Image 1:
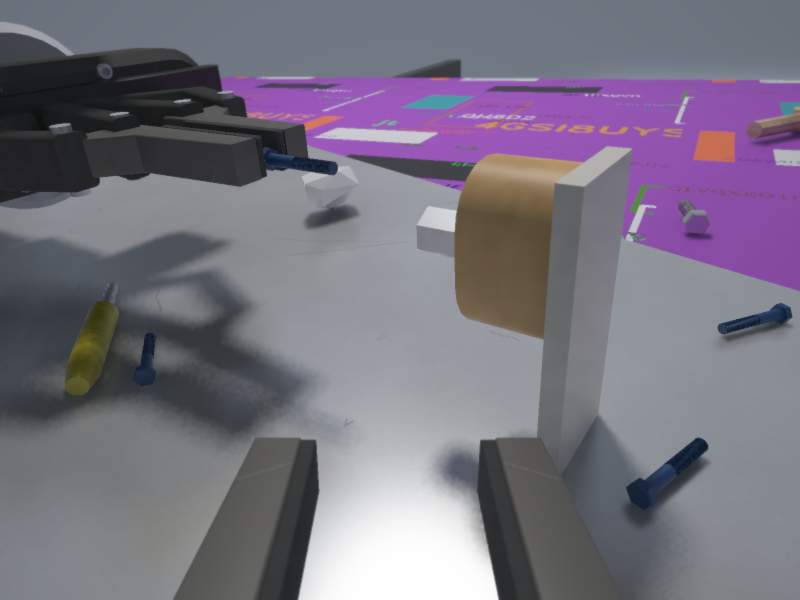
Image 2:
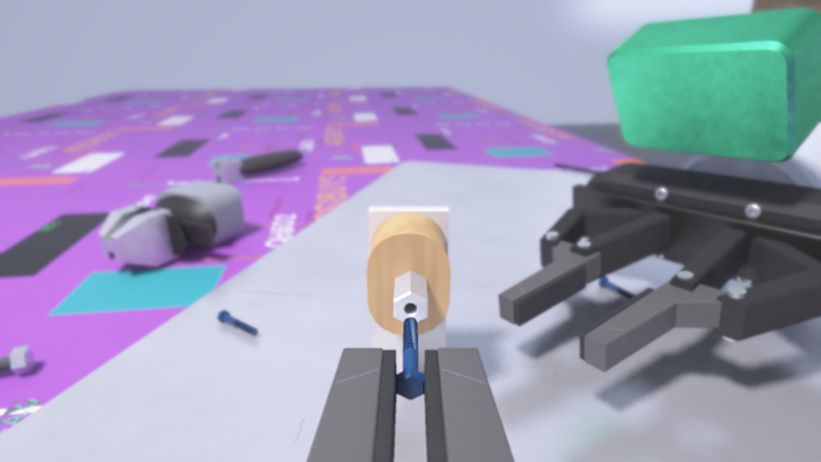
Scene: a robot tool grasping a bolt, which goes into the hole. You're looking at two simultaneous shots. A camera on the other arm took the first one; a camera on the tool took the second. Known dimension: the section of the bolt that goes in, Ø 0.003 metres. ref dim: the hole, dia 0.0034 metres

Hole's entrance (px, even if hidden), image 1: (427, 229)
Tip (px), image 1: (333, 168)
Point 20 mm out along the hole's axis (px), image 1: (349, 214)
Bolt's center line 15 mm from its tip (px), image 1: (283, 161)
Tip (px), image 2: (410, 323)
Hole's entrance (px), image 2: (410, 309)
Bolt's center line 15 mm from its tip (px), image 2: (410, 367)
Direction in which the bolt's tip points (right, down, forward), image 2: [0.00, -0.35, 0.94]
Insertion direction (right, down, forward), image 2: [0.00, -0.35, 0.94]
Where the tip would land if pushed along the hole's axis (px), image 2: (410, 274)
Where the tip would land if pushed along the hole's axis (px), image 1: (425, 181)
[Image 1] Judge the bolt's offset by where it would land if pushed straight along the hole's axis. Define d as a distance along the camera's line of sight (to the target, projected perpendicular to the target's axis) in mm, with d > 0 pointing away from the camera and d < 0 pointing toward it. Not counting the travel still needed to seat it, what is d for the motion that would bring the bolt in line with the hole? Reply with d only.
4
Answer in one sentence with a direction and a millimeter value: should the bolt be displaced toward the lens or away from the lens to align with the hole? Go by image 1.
It should be displaced 4 mm away from the lens.
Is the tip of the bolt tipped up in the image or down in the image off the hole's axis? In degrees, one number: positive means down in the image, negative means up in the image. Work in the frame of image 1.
0
